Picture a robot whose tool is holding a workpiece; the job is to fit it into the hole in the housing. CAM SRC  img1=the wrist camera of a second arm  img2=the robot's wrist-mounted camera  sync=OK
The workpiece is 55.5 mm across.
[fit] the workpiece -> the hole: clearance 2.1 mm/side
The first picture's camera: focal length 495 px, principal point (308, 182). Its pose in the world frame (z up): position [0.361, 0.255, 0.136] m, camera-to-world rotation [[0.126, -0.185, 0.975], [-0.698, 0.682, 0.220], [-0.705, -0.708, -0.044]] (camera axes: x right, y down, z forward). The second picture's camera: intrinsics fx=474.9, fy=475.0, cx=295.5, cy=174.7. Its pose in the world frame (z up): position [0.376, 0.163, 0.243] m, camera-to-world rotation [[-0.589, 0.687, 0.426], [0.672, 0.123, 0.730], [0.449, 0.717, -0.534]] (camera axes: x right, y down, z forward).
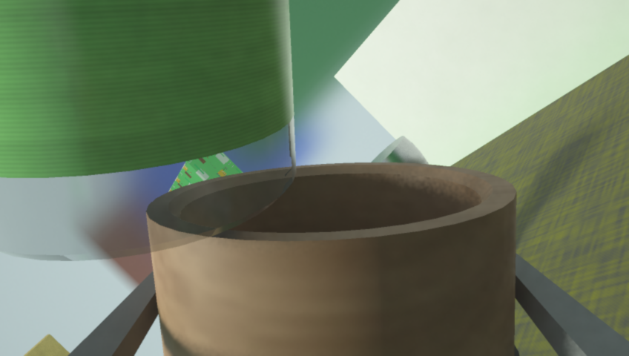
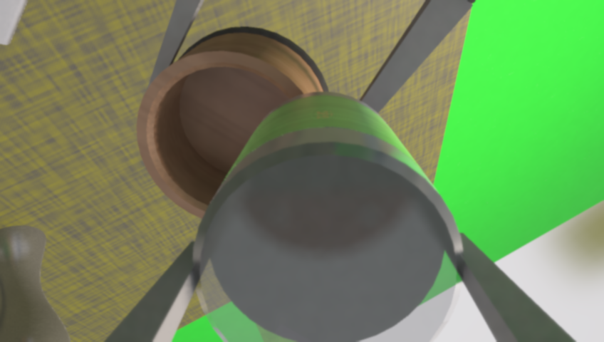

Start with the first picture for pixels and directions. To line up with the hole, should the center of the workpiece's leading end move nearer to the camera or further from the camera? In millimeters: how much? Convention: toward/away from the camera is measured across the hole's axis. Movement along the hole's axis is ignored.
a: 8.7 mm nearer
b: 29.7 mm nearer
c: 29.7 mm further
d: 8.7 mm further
d
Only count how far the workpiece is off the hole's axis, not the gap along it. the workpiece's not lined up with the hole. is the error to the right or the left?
to the left
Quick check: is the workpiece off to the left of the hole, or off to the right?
It's off to the left.
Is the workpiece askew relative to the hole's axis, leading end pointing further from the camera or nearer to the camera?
further
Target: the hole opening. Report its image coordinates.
(327, 188)
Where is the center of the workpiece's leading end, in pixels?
(140, 187)
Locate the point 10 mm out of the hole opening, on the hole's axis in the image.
(325, 140)
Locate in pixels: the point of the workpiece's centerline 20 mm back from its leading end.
(121, 73)
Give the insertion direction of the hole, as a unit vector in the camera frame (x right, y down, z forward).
[0.06, 0.98, 0.18]
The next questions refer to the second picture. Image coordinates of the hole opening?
(228, 146)
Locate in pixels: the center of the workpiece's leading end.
(322, 167)
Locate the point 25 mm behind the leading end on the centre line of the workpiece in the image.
(323, 189)
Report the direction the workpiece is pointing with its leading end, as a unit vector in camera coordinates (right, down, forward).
[0.04, -0.29, 0.96]
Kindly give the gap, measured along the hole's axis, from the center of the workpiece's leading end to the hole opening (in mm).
5.0
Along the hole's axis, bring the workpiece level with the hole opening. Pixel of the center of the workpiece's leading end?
(323, 161)
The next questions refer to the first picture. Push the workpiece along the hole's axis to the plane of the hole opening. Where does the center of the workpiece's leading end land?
(144, 214)
